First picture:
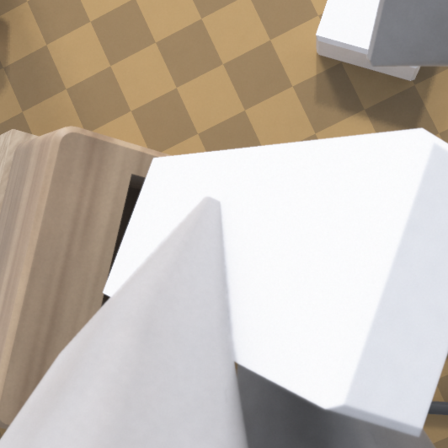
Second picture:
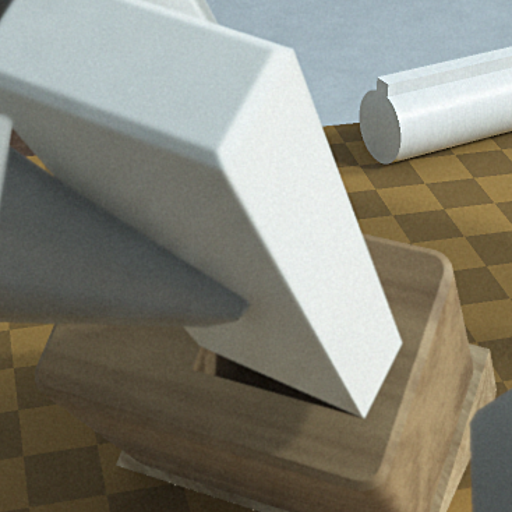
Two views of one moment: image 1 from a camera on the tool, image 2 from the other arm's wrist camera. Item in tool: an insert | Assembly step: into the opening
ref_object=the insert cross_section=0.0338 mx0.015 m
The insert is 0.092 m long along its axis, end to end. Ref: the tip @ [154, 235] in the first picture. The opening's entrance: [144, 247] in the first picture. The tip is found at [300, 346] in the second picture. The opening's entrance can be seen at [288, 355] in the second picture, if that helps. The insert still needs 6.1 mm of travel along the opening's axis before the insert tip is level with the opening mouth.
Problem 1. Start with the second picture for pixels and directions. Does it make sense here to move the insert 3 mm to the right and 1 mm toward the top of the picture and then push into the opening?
Not yet. That move goes the wrong way. Roll the insert 8° anticlockwise, as seen from its back end. Move the insert 3 mm to the left and 1 mm toward the top of the picture. Then slide it straight in.
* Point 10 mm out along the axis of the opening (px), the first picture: [158, 251]
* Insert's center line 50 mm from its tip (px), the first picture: [254, 254]
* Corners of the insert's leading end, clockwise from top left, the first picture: [154, 165], [199, 185], [154, 304], [107, 288]
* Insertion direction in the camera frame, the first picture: [-0.45, -0.10, 0.89]
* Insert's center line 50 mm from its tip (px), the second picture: [226, 227]
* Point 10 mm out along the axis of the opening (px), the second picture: [276, 336]
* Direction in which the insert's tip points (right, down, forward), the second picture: [0.22, 0.35, 0.91]
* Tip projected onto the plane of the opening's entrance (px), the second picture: [306, 357]
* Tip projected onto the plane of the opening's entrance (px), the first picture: [146, 234]
